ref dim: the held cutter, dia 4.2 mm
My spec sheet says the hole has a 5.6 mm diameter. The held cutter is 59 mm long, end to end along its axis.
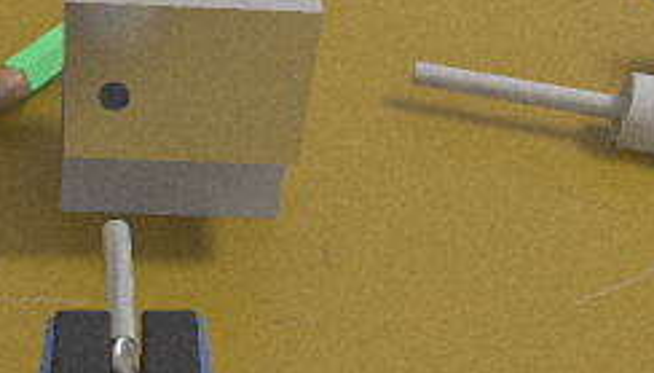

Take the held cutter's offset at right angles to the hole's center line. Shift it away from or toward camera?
Toward

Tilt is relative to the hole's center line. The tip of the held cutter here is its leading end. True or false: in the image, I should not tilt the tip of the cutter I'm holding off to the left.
True

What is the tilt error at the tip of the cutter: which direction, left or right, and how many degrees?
Left, 2°

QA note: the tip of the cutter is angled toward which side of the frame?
Left
